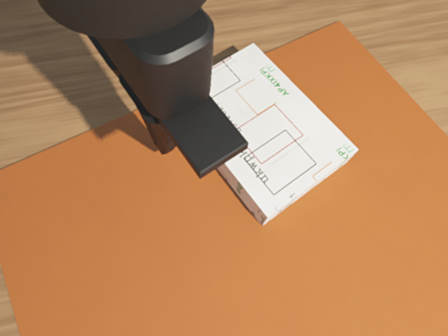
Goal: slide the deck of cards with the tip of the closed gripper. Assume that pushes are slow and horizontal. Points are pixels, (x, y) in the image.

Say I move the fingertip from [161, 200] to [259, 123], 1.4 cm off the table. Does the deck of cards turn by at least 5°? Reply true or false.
false
